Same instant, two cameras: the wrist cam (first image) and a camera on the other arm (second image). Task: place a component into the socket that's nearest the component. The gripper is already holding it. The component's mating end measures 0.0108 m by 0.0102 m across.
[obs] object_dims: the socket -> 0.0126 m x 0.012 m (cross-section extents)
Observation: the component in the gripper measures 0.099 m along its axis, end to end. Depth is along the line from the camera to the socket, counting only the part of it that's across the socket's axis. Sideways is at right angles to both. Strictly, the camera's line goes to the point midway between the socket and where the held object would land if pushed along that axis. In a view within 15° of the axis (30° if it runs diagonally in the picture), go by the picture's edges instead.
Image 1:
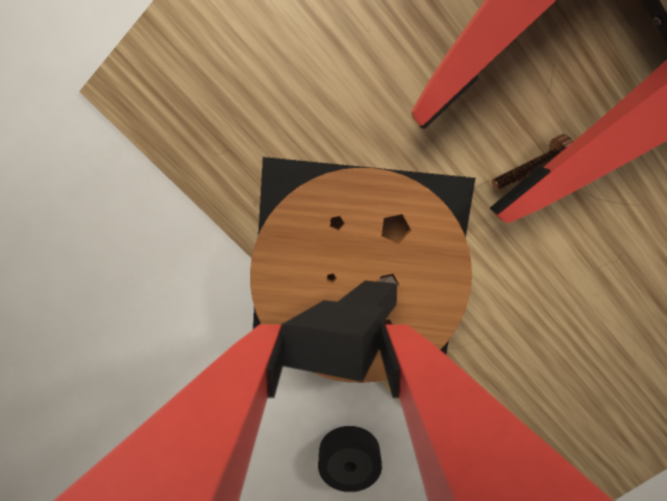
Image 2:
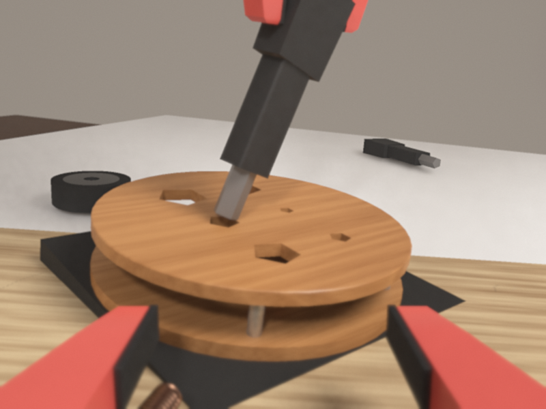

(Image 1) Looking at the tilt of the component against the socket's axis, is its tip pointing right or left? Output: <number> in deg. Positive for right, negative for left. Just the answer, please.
18
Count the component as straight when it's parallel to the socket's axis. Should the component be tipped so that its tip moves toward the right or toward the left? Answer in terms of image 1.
Its tip should move toward the left.
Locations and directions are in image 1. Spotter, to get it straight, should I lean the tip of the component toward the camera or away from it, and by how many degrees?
Toward the camera, 12°
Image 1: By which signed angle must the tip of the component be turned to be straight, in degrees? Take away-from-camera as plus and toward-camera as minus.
-12°
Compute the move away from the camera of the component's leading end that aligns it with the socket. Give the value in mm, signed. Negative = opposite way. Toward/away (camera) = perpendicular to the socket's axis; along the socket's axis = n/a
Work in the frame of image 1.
0
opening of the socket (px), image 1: (388, 283)
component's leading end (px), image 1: (388, 284)
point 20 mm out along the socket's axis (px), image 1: (393, 293)
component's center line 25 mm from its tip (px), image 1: (377, 295)
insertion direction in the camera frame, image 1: [0.00, -0.19, 0.98]
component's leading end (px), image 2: (224, 215)
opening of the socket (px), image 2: (223, 221)
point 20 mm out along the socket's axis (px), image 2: (227, 173)
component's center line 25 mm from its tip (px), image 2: (248, 157)
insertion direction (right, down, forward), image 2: [-0.11, 0.94, 0.32]
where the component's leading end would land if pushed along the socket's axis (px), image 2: (224, 221)
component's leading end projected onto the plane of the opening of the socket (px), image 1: (388, 283)
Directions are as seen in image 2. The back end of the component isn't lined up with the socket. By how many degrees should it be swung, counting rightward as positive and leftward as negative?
-17°
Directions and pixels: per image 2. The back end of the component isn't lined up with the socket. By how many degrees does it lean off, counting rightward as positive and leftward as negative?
+17°
